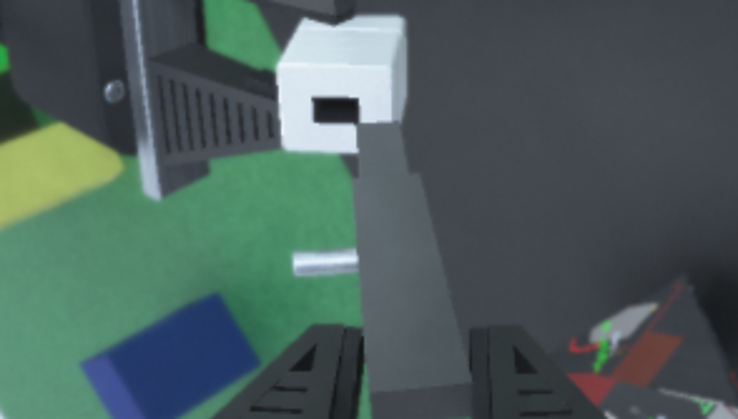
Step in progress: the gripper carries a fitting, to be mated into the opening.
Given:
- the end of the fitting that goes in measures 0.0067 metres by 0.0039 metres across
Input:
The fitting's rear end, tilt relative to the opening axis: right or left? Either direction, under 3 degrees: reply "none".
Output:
right
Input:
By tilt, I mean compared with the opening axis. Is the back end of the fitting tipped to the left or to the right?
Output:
right
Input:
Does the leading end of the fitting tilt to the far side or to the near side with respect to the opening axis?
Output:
near side
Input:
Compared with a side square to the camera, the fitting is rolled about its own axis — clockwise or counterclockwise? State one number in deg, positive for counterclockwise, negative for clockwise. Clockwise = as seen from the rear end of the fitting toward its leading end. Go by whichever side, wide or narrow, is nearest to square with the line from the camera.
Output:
-4.6
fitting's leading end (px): [377, 131]
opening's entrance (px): [336, 110]
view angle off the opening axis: 27.2 degrees
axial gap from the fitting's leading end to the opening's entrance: 0.005 m
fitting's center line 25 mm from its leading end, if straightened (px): [356, 216]
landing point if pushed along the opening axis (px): [381, 118]
